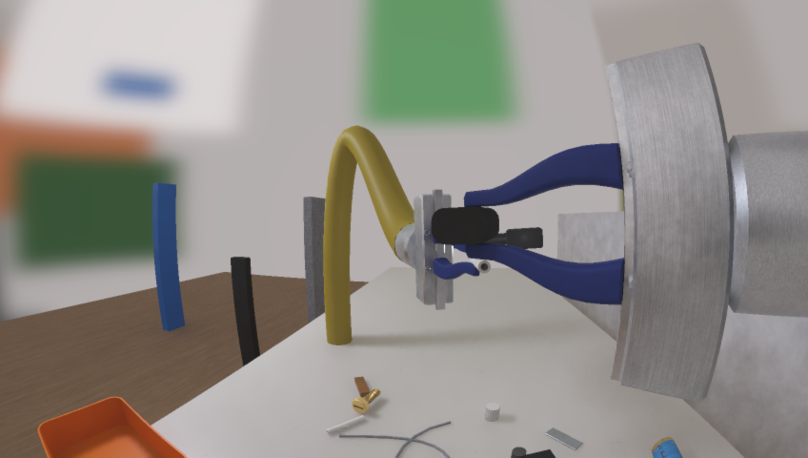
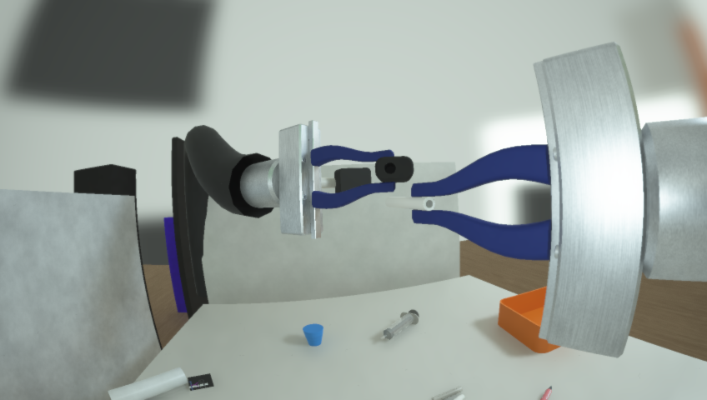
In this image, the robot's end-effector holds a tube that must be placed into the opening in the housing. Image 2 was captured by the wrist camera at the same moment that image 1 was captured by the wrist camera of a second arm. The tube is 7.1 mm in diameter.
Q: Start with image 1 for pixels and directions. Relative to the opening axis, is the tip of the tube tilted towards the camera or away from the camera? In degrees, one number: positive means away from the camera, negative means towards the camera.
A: -23
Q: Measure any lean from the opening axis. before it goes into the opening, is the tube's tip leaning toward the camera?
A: yes
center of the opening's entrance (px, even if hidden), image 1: (480, 223)
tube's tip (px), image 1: (484, 267)
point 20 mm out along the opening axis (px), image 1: (489, 222)
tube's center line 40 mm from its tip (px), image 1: (475, 259)
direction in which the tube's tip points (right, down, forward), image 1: [-0.11, 0.00, -0.99]
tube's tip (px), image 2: (389, 201)
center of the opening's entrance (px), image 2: (390, 168)
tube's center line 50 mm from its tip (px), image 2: (425, 203)
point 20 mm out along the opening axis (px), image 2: (389, 164)
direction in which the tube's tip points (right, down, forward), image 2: [-0.26, -0.01, 0.97]
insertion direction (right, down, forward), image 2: [0.16, 0.00, 0.99]
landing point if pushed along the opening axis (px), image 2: (389, 201)
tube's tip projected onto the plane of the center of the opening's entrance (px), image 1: (483, 267)
